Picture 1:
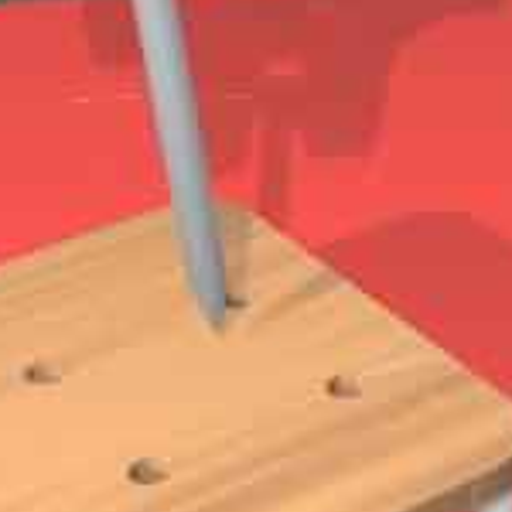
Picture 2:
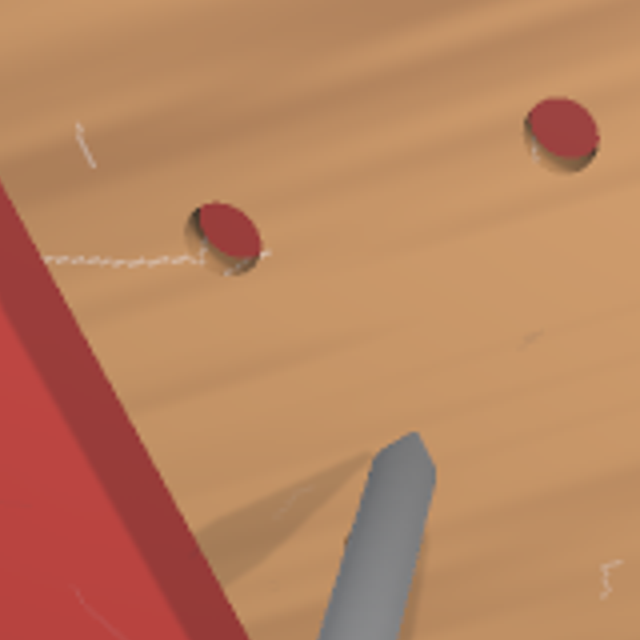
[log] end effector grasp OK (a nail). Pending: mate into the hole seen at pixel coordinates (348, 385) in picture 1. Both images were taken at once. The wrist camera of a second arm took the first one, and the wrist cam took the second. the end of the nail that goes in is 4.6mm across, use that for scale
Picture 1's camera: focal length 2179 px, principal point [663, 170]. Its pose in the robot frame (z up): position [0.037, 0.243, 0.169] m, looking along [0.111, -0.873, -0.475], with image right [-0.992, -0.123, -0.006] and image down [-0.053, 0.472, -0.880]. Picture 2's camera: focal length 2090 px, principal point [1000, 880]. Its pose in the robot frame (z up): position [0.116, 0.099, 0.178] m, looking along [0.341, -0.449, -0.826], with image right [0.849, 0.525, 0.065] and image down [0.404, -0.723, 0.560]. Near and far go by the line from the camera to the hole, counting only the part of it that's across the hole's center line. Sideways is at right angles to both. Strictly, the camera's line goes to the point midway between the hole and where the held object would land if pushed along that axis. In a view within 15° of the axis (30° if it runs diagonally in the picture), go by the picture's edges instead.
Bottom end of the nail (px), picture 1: [217, 331]
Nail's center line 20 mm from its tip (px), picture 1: [189, 186]
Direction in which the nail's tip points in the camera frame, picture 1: [0.06, 0.87, 0.48]
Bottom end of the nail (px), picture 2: [414, 435]
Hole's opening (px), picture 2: [223, 240]
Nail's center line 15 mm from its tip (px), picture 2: [390, 521]
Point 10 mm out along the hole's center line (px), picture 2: [187, 285]
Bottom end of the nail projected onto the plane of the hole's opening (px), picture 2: [420, 422]
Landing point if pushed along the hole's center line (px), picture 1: [219, 349]

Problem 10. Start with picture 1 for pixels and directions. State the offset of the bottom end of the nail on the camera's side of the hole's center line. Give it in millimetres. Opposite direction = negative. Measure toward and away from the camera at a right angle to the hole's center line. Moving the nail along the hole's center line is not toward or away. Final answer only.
-11.2

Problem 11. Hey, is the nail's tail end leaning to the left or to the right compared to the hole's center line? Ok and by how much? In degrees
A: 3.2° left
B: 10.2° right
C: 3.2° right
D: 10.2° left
A

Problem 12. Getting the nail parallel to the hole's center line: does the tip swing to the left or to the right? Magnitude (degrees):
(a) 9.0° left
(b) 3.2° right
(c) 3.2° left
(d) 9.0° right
c

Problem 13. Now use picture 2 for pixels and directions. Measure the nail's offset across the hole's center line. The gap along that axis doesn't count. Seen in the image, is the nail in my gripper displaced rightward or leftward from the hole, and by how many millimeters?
Rightward, 17.9 mm

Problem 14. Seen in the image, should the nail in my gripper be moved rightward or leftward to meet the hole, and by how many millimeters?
Leftward, 17.9 mm
